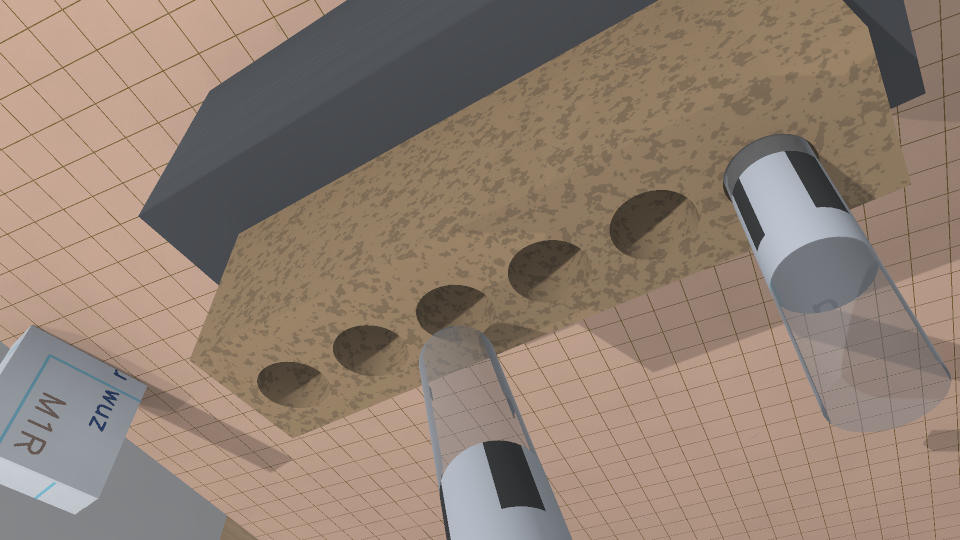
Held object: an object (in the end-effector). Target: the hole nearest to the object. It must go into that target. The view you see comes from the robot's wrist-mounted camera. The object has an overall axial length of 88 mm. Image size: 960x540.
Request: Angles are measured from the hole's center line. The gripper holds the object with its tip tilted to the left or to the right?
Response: The tip is tilted to the left.

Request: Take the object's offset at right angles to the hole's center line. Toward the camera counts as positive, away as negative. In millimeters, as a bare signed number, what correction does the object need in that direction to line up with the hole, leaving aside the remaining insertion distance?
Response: 3.2

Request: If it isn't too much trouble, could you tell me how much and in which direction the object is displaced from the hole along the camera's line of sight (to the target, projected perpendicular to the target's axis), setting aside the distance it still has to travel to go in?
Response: 3.2 mm away from the camera

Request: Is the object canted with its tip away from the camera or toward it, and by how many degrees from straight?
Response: Tip away from the camera, 24°

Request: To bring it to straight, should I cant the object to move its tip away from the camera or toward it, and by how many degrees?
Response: Tip toward the camera, 24°

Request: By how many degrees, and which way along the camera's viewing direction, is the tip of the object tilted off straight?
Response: 24° away from the camera
